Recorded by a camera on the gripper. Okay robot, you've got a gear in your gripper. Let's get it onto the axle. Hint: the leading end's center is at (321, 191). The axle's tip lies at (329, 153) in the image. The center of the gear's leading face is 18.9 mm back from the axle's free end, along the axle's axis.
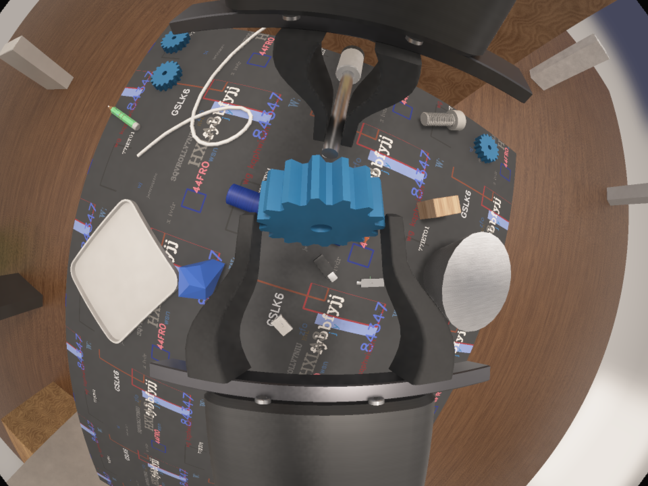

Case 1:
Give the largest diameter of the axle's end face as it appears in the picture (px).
17 px
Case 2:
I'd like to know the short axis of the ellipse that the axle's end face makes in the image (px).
10 px
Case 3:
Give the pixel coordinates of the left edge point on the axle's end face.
(321, 151)
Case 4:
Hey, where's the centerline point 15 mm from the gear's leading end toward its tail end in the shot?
(321, 227)
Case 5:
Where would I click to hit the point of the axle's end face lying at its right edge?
(338, 155)
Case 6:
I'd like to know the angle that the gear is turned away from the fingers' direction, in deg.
0°
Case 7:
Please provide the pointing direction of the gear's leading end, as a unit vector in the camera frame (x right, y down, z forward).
[0.01, -0.95, 0.30]
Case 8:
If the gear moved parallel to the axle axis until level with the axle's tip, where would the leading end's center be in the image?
(329, 154)
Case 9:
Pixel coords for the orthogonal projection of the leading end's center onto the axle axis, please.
(321, 191)
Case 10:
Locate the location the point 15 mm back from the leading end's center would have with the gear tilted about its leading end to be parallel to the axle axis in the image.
(313, 227)
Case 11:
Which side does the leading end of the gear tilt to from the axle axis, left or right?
Left
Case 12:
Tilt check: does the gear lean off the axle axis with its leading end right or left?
Left
